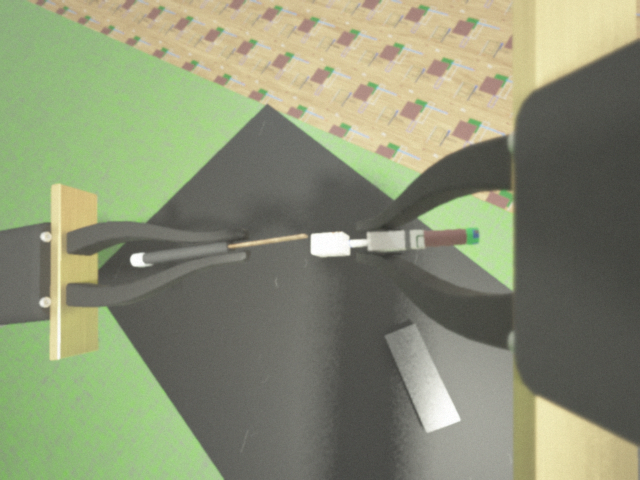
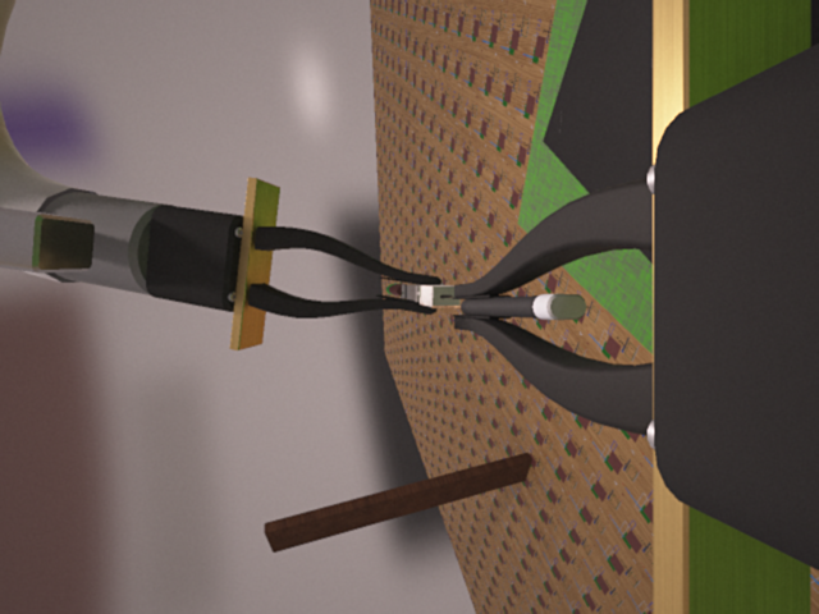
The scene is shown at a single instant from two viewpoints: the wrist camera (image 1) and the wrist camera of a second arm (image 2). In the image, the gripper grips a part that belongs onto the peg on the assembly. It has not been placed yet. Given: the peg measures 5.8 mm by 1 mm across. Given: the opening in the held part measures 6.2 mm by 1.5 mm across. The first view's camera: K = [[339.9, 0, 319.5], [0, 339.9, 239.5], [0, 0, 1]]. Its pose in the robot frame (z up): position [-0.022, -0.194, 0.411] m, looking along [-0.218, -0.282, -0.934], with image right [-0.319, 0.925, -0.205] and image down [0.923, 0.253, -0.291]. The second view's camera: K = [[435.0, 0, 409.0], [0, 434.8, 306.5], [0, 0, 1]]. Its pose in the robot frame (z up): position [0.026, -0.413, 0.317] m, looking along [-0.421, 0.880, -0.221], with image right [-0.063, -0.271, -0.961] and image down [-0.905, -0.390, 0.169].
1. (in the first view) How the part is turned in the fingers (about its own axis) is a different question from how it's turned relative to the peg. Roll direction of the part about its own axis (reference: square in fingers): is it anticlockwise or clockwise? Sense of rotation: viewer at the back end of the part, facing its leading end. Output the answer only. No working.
Clockwise
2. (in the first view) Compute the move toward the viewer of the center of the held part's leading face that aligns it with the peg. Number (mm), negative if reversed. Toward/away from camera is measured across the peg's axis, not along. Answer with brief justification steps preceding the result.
The first view: leading end at [316, 245], peg at [305, 235]
The second view: leading end at [446, 296], peg at [437, 307]
Let g be the gap along the axis, d the offset away from the first view's camera, and s the offset downward in the first view
s ≈ 5.5 mm
In the first view it looks 4.3 mm out along the axis: 0.97 g + 0.25 d = 4.3
In the second view it looks -3.9 mm out along the axis: 0.33 g - 0.93 d - 0.14 s = -3.9
Solving: g = 3.3 mm, d = 4.5 mm
Final answer: 4.5
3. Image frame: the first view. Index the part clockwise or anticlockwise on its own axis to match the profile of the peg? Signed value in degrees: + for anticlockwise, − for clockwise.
2
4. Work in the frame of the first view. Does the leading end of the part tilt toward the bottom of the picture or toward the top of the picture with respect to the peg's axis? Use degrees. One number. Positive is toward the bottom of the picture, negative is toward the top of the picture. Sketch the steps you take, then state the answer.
Leading end at [316, 245]
50 mm back along its center line: [423, 239]
If it were straight, that would be at [422, 231]
The difference has a component of 7.9 px toward the bottom of the picture
At about 2.23 px/mm, that's 7.9 / 2.23 = 3.5 mm
Its back end leans asin(3.5 / 50) = 4° that way, so its leading end points toward the top of the picture
Final answer: -4
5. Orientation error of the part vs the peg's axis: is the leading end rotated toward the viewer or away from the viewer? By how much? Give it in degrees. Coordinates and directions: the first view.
6 deg away
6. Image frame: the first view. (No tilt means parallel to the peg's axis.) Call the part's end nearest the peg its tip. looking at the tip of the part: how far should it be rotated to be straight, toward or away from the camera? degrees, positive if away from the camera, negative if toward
-6°
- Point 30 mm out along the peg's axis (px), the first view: [368, 226]
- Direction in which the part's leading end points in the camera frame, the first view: [-0.95, 0.06, 0.31]
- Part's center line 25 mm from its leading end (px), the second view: [425, 293]
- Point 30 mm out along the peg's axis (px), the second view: [418, 307]
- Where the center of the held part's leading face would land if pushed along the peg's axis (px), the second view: [448, 296]
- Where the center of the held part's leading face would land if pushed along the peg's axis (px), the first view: [309, 246]
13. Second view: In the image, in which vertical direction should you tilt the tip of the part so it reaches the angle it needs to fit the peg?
Up
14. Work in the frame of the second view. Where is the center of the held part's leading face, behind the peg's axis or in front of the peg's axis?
Behind
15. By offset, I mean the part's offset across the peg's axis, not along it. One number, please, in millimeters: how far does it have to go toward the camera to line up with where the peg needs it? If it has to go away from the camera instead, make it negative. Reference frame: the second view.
+5.4 mm
